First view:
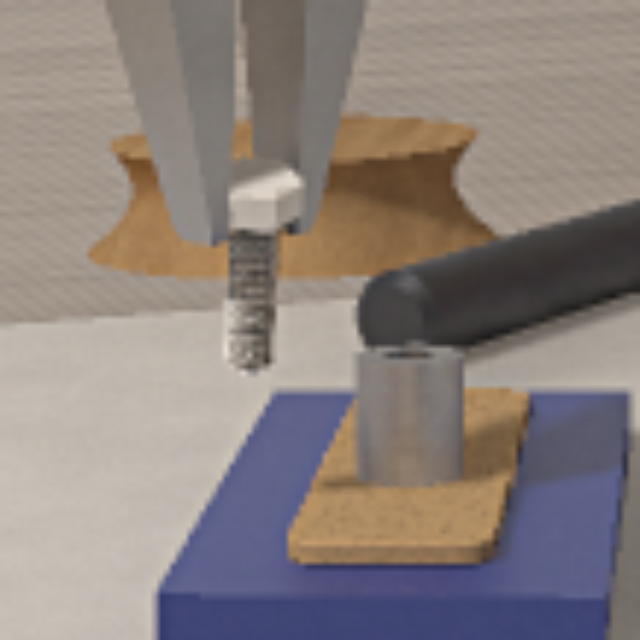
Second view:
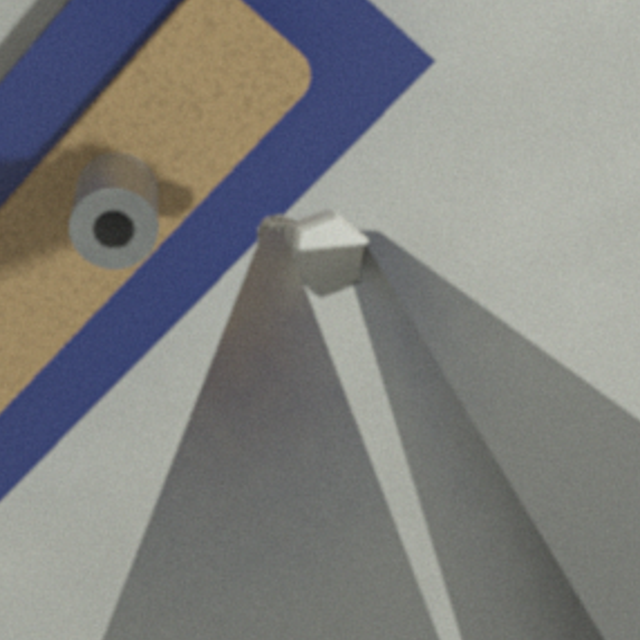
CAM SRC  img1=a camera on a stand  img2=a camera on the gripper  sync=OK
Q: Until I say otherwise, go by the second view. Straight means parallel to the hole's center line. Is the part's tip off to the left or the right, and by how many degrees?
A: The left, 10°
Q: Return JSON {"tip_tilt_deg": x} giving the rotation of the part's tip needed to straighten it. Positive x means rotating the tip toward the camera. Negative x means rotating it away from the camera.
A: {"tip_tilt_deg": 18}
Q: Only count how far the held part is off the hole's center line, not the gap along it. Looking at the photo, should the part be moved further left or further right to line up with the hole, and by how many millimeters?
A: Further left, 24 mm
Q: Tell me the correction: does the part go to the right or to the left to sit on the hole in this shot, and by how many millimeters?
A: To the left, 24 millimeters
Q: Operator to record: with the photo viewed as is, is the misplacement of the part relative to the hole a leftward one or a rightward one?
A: Rightward
